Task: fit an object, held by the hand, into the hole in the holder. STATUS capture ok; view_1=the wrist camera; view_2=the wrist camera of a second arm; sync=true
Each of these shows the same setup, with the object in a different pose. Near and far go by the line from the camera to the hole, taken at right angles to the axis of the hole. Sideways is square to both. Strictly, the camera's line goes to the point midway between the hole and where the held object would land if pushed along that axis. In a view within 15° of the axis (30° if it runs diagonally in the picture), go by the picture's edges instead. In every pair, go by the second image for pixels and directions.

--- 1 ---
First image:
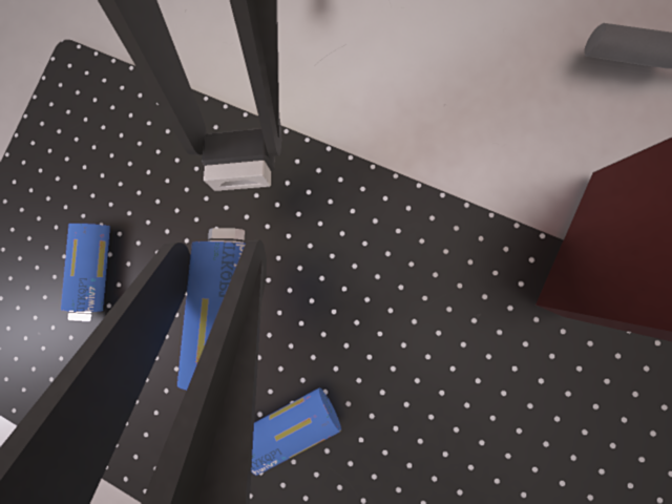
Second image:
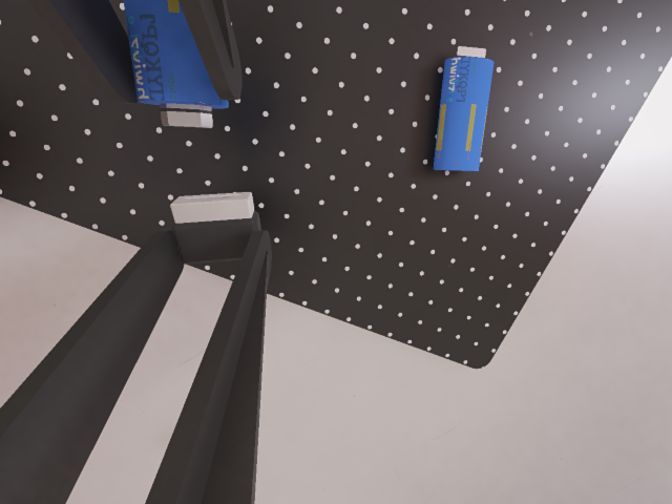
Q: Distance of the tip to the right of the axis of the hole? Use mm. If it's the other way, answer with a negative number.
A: -3.1
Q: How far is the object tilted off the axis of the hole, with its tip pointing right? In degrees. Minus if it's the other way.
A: -7
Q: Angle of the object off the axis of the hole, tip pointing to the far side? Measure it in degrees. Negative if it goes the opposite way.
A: -7
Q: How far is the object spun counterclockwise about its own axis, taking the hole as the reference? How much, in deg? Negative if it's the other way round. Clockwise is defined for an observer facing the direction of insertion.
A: 0

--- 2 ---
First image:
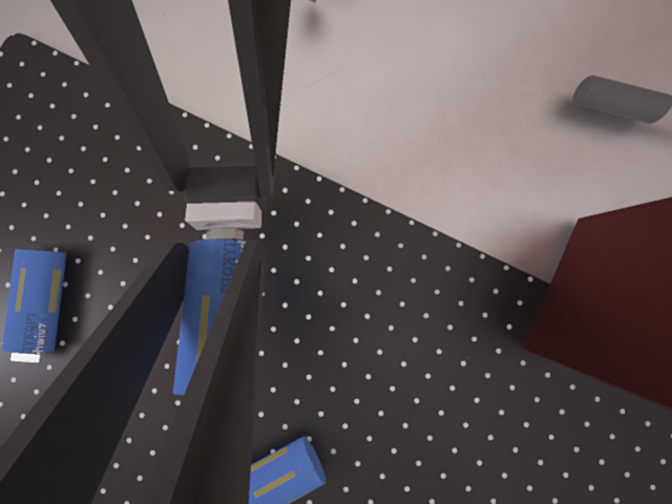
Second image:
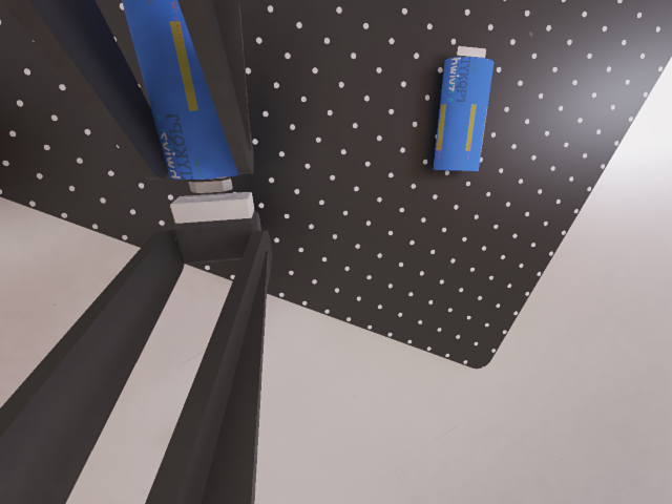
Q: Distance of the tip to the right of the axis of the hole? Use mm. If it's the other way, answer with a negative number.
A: 0.0
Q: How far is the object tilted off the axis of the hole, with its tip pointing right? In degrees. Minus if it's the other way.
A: 0
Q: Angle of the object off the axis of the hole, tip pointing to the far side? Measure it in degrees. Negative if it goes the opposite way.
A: 0
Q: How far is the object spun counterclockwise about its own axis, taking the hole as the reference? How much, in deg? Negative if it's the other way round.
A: 0
